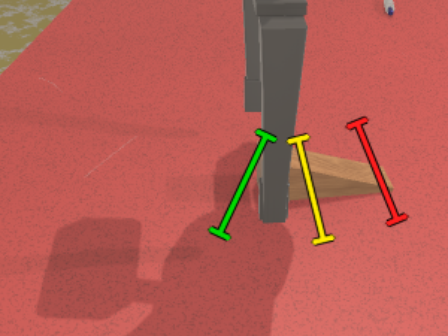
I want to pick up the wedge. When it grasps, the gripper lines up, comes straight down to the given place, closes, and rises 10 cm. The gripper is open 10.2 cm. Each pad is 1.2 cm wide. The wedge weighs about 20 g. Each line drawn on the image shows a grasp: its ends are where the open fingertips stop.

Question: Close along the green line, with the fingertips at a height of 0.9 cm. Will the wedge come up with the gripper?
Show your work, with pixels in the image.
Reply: Open fingertips: (219, 233) and (266, 135)
Way in: clear.
The fingers overlap it by 2.2 cm from their tips.
They meet a corner or a slope.
That's too steep for friction to hold.
Answer: No
